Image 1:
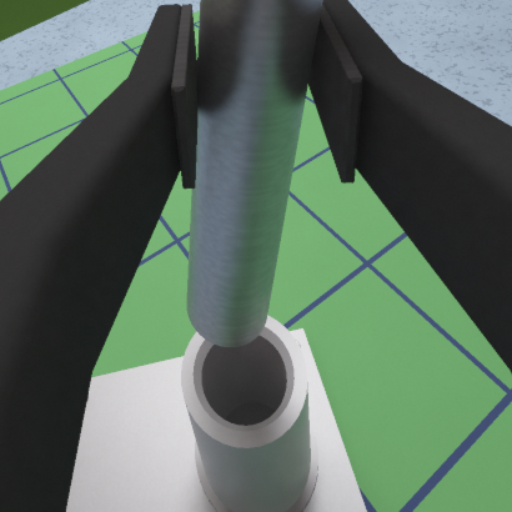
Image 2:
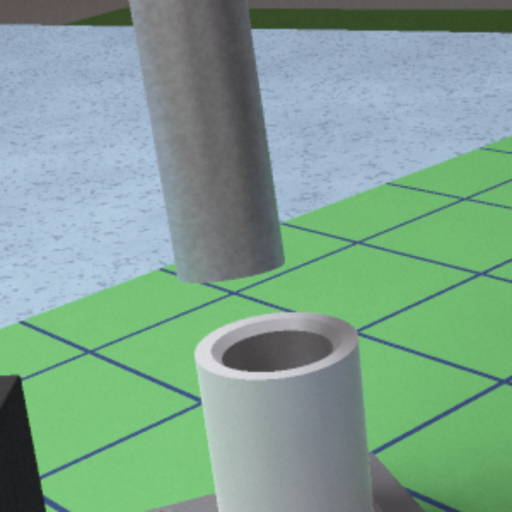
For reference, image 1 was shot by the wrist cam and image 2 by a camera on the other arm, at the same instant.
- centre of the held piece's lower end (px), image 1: [226, 305]
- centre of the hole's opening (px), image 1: [243, 371]
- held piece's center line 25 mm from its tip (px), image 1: [234, 234]
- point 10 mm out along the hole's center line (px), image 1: [239, 348]
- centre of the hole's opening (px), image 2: [276, 343]
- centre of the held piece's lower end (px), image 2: [231, 270]
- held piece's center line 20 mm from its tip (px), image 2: [213, 156]
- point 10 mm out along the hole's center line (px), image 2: [270, 293]
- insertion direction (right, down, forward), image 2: [0.11, 0.88, 0.46]
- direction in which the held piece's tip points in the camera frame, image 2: [0.15, 0.94, 0.30]
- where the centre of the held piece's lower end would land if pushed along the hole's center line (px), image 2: [242, 353]
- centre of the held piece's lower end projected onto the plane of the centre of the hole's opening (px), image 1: [233, 343]

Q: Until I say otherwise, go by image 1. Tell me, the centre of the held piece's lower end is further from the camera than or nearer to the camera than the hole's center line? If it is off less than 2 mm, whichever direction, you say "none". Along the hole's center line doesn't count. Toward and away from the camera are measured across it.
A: further

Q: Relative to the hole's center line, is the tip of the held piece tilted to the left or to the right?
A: left

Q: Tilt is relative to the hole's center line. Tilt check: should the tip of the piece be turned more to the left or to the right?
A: right

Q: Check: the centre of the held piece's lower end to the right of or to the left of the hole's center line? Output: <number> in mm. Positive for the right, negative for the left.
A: -1.2
